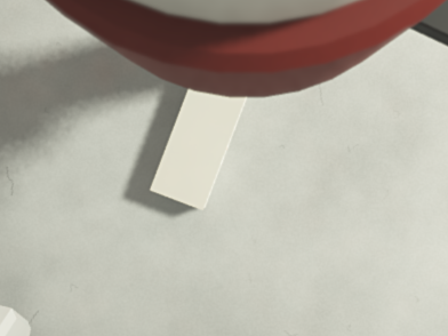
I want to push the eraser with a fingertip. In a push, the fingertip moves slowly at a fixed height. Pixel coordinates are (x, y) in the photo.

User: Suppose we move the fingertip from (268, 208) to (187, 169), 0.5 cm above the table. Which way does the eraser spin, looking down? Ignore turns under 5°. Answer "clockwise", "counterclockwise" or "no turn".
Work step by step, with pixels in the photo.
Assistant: In the photo, it goes mostly left.
The center of mass is at (202, 134).
The push's line passes below the center of mass.
Pushing left, below the center of mass, turns it clockwise.
Answer: clockwise
